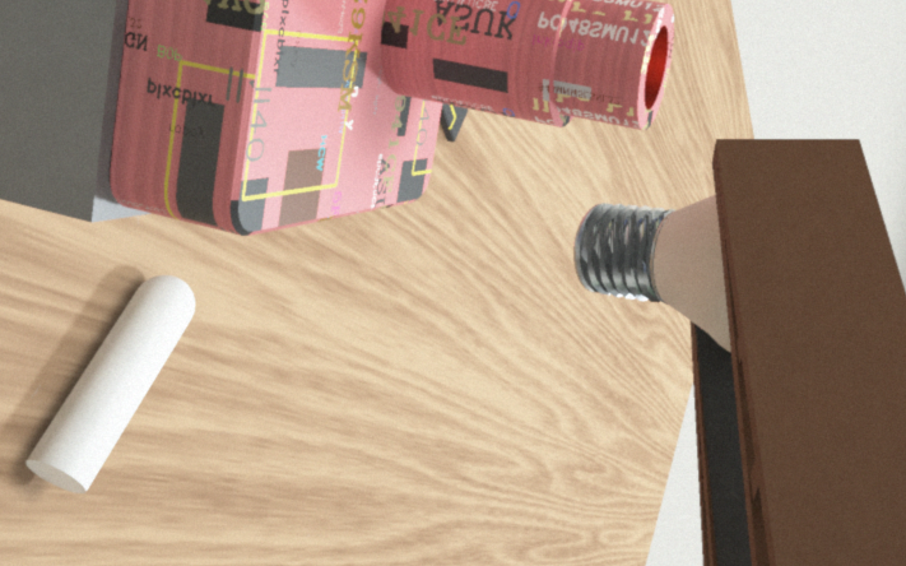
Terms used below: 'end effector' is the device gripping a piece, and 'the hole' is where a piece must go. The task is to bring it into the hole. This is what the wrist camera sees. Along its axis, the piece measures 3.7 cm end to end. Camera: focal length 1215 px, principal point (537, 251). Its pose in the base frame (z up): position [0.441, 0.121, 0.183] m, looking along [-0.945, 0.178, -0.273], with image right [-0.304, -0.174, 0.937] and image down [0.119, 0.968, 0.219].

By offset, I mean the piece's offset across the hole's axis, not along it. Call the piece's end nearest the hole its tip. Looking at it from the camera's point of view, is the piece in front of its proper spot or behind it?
front

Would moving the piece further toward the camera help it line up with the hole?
No

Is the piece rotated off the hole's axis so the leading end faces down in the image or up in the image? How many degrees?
7° down

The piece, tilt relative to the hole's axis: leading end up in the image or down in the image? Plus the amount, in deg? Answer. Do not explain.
7° down

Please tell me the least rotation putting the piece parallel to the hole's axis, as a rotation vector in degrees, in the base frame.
[-9, -18, 0]

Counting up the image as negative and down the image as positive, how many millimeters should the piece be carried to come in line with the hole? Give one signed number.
-26.0 mm

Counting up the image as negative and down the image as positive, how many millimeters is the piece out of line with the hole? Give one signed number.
+26.0 mm

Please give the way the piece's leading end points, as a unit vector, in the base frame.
[-0.31, 0.15, -0.94]

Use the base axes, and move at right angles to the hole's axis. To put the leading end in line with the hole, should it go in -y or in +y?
-y

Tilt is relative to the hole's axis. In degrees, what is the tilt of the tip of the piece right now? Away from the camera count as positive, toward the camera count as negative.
+19°

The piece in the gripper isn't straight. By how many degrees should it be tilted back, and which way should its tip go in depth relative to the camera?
19°, tip toward the camera

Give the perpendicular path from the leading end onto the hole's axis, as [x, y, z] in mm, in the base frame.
[-30.8, -23.4, 0.0]
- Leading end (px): (596, 247)
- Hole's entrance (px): (656, 67)
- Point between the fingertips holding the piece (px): (766, 223)
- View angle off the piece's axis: 57°
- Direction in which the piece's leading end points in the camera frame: [-0.81, -0.10, 0.58]
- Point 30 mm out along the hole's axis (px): (857, 105)
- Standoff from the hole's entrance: 3.4 mm
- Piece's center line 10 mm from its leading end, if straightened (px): (671, 264)
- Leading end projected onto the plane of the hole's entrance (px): (571, 242)
